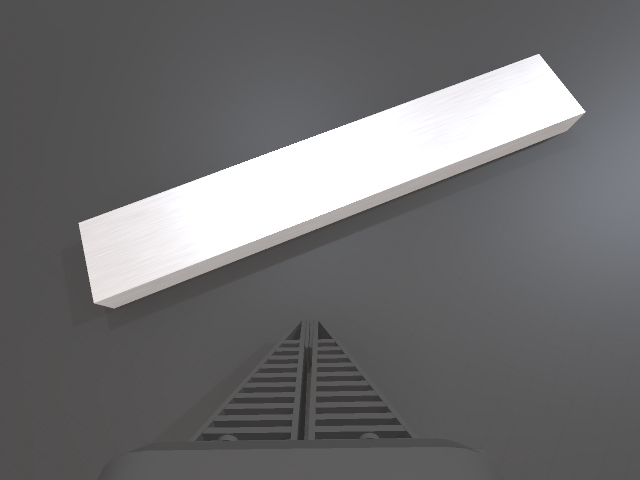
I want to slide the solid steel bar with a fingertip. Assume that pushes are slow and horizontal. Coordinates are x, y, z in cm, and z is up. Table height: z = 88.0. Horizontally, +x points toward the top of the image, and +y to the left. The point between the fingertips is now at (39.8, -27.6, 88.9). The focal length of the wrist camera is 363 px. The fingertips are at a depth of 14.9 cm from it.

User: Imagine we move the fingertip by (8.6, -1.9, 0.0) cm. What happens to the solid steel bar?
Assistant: It slides along with almost no turn.

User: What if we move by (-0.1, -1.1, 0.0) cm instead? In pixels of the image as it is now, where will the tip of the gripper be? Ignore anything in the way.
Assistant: (337, 335)

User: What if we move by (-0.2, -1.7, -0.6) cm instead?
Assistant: (353, 338)
